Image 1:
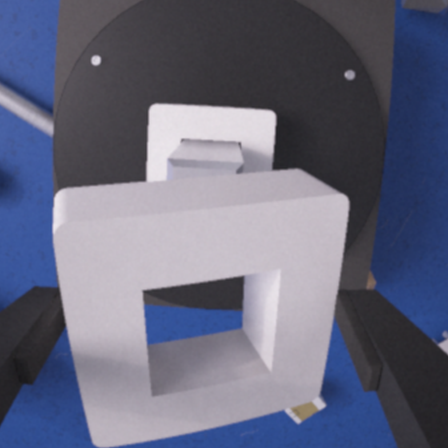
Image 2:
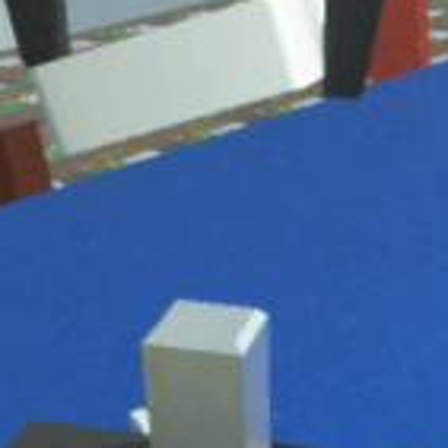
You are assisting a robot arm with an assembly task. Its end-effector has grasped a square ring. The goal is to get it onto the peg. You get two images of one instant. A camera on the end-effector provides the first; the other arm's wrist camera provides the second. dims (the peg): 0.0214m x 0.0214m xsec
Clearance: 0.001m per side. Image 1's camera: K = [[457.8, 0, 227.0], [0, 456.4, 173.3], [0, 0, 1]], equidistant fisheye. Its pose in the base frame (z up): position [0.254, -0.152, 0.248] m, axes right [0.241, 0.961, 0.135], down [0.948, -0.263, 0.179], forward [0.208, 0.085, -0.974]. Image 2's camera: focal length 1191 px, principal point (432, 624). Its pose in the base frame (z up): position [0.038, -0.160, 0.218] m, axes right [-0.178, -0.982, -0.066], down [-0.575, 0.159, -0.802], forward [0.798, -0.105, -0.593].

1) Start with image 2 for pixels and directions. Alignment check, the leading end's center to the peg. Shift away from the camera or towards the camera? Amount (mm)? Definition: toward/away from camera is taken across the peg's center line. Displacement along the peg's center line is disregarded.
Towards, 9.3 mm
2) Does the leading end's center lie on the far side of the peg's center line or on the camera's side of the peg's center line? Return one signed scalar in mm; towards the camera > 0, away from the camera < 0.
-9.3
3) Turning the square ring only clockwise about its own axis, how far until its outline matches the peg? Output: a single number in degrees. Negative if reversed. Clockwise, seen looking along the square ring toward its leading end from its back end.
3
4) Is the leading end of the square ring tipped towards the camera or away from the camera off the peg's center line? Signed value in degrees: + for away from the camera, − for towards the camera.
-12
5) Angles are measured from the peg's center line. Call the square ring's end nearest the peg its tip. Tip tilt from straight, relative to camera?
12° toward the camera.
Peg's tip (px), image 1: (202, 199)
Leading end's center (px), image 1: (189, 292)
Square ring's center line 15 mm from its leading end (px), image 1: (212, 335)
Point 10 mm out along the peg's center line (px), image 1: (200, 208)
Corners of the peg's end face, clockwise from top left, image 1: (172, 166), (236, 170), (232, 230), (170, 227)
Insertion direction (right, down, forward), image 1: [0.00, -0.17, 0.98]
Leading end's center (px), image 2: (210, 108)
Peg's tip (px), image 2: (205, 320)
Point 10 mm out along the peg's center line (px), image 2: (203, 274)
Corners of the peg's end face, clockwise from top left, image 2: (177, 300), (256, 308), (235, 341), (153, 331)
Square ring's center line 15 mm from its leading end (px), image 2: (183, 27)
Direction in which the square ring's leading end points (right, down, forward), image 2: [0.26, 0.85, 0.46]
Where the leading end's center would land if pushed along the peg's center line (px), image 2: (219, 302)
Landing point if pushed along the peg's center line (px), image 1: (200, 232)
